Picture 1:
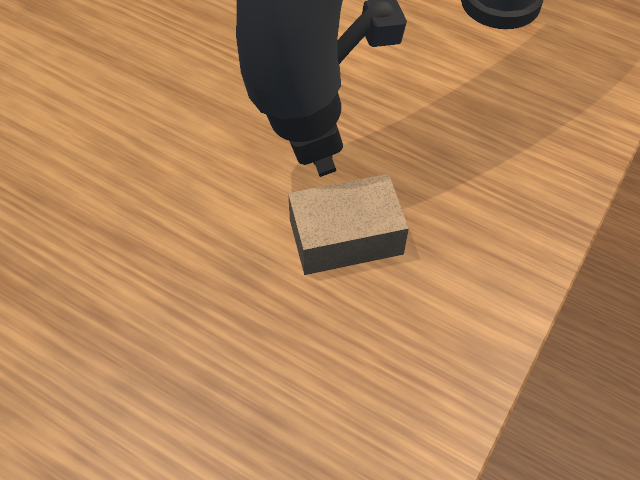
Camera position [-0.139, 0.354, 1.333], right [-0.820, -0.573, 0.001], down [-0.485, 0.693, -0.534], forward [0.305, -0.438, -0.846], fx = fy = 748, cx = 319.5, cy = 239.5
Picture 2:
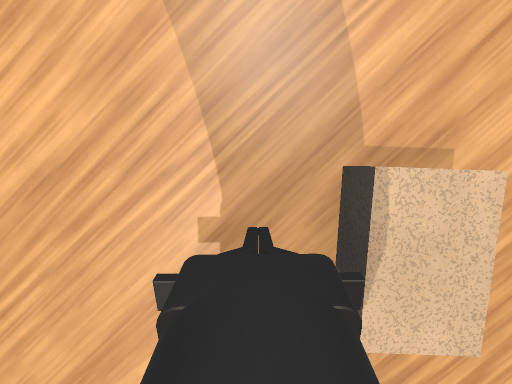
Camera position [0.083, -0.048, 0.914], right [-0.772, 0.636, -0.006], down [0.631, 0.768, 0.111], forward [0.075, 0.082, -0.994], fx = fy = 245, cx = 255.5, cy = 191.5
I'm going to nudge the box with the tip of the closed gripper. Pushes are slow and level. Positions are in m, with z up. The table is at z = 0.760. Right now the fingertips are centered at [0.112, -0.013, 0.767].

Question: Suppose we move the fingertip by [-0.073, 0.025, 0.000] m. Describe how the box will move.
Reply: It slides, and turns clockwise by about 25° (seen from above).

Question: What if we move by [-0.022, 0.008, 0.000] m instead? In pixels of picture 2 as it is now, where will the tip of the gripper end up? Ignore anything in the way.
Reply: [293, 224]

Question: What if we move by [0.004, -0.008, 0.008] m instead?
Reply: [244, 236]

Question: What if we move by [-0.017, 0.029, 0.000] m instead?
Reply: [309, 256]

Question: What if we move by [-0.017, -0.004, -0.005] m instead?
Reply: [274, 213]
